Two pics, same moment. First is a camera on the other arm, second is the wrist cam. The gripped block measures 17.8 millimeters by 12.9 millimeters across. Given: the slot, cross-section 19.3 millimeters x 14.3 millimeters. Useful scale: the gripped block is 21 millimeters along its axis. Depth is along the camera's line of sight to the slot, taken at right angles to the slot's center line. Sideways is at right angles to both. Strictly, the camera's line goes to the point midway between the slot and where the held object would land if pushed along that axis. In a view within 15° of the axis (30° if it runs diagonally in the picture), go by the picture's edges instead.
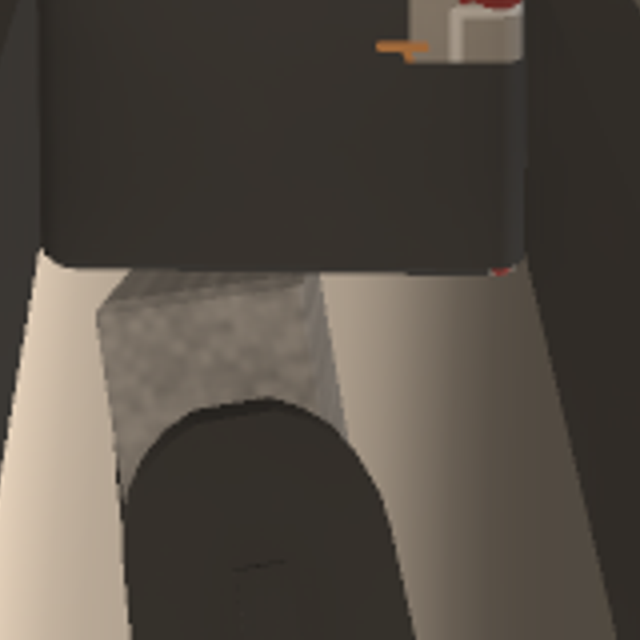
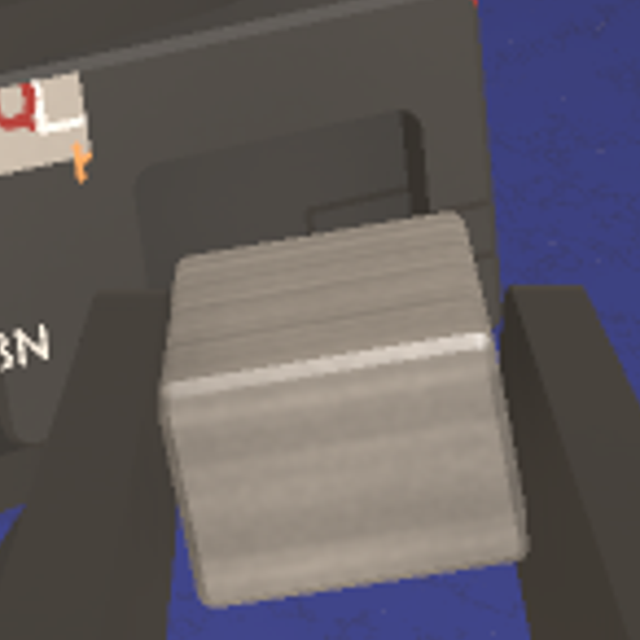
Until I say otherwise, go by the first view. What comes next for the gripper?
Swing the gripped block's rear end 9 deg left and 16 deg away from the camera, pivoting on its leading end. Roll it 3 deg clockwise, as seen from its rear end. Move the gripped block 2.4 mm right. Then push it straight in.

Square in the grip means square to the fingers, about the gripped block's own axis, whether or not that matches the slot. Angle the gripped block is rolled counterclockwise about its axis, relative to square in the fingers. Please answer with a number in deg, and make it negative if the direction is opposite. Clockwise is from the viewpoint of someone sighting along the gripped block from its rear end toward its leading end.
9
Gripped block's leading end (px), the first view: [209, 267]
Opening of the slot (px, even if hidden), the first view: [246, 141]
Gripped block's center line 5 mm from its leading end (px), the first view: [222, 347]
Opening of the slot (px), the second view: [288, 236]
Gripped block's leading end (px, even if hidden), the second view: [335, 329]
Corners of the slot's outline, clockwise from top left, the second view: [130, 168], [419, 104], [438, 299], [159, 365]
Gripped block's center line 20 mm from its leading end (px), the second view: [343, 466]
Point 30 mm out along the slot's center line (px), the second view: [453, 482]
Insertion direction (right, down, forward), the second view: [-0.22, -0.31, 0.92]
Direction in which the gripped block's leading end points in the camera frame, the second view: [0.07, -0.20, 0.98]
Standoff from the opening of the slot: 8.5 mm
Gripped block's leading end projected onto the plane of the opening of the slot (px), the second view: [295, 268]
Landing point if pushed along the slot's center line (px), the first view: [208, 140]
